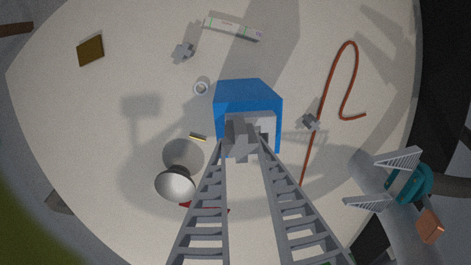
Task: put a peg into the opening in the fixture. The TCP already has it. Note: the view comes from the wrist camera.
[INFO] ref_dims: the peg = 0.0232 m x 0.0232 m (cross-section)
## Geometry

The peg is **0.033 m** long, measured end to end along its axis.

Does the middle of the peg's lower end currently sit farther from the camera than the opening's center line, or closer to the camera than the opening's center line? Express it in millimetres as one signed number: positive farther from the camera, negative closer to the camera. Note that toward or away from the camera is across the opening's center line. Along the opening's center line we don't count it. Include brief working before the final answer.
Leading end at [238, 128], opening at [254, 139]
Gap along the axis ≈ 1.2 mm
Pushed straight in, it lands at [238, 128]
Its miss has a component of 14.9 px closer to the camera
Scale that way ≈ 1.01 px/mm
Offset = 14.9 / 1.01 = 14.8 mm
Answer: -14.8
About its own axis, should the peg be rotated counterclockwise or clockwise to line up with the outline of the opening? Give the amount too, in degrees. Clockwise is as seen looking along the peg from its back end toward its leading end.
1° counterclockwise
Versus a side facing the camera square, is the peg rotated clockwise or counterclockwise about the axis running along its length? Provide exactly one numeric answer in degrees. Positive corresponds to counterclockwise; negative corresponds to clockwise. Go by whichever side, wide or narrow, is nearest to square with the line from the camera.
-6
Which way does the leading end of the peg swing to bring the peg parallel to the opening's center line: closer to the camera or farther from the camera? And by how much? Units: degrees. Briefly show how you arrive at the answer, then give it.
If it were straight, the peg would be seen about 26° from end-on
It's seen about 26° from end-on
Its back end leans 26 - 26 = 0°
Answer: 0°
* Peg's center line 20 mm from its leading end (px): [240, 140]
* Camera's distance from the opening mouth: 15.5 cm
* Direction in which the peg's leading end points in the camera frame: [-0.04, -0.46, 0.89]
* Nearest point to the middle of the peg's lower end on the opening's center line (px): [254, 140]
